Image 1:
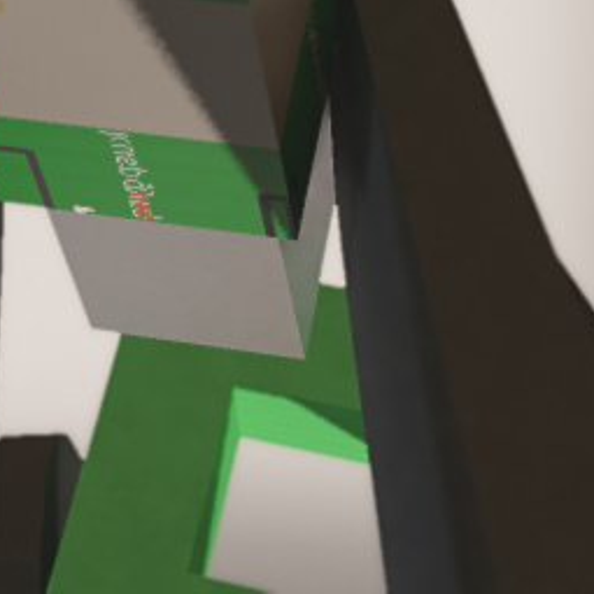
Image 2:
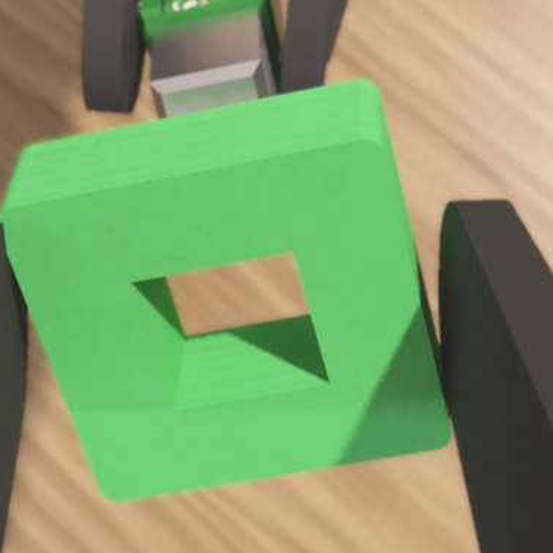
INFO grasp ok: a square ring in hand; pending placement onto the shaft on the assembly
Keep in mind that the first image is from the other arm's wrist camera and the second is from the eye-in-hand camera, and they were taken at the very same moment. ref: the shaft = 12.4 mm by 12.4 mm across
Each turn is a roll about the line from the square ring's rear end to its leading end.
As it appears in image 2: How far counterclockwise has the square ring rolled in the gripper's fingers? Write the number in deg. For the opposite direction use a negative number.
13

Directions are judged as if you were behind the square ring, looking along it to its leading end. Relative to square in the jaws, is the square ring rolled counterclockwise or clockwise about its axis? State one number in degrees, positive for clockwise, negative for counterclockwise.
-13

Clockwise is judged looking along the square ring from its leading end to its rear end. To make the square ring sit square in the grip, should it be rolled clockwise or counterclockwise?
counterclockwise

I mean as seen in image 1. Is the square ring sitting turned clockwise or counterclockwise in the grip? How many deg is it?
clockwise, 13°
